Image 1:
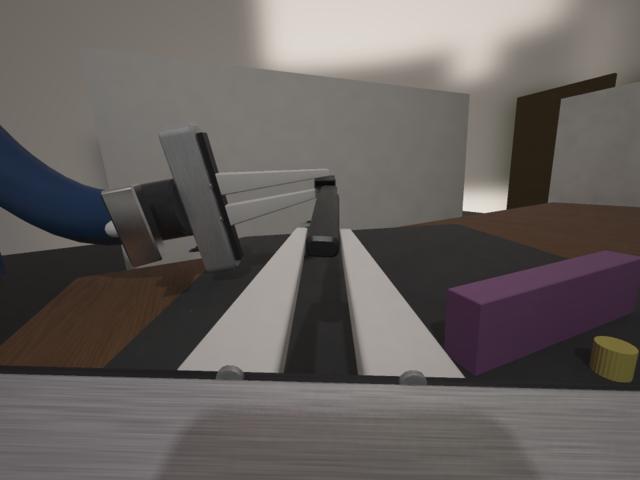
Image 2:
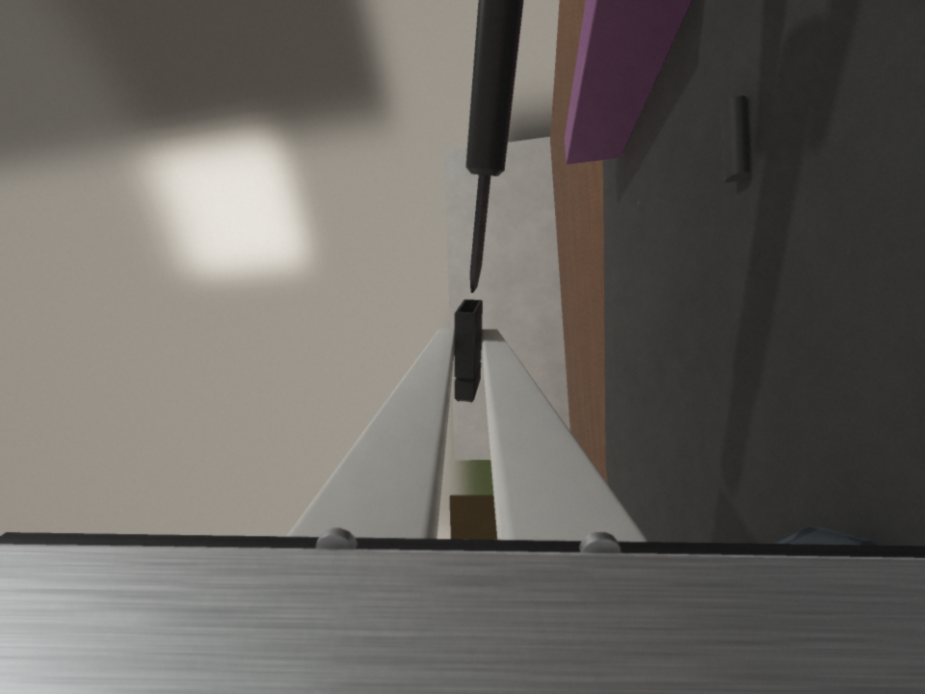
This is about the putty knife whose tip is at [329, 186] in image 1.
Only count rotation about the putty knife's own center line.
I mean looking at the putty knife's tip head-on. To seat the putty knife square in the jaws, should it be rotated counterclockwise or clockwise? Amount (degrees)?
0°
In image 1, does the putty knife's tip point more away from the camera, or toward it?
away
